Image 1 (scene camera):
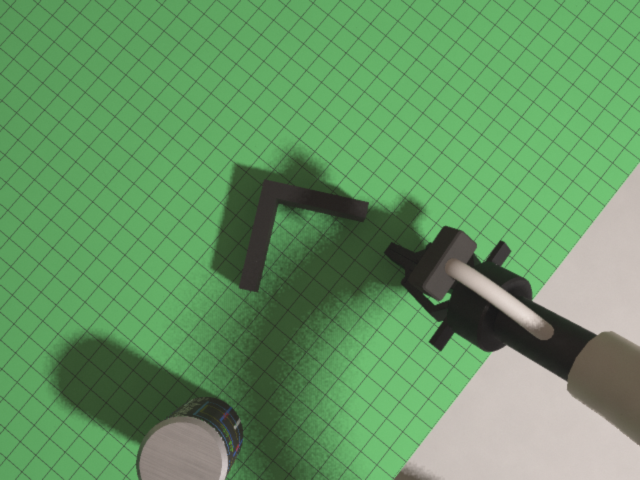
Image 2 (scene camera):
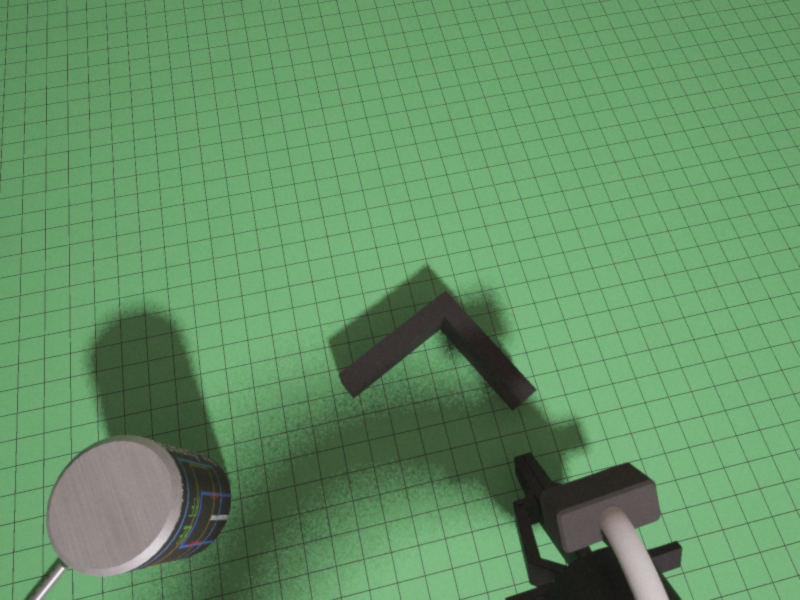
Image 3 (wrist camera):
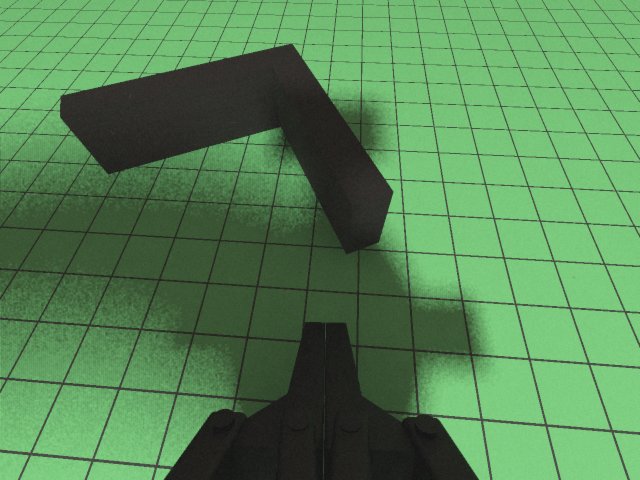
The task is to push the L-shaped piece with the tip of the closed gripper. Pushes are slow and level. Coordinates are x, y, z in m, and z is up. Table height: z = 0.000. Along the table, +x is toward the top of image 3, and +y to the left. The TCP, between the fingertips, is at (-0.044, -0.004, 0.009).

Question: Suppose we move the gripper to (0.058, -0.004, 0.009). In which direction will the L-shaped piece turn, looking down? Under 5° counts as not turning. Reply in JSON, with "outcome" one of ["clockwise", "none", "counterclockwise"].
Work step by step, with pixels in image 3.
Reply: The push goes from (325, 347) to (323, 137).
In image 3, it goes mostly up.
The center of mass is at (252, 127). Projected to the push's height, it's at (255, 141).
The push's line passes right of the center of mass.
Pushing up, right of the center of mass, turns it counterclockwise.
Answer: {"outcome": "counterclockwise"}
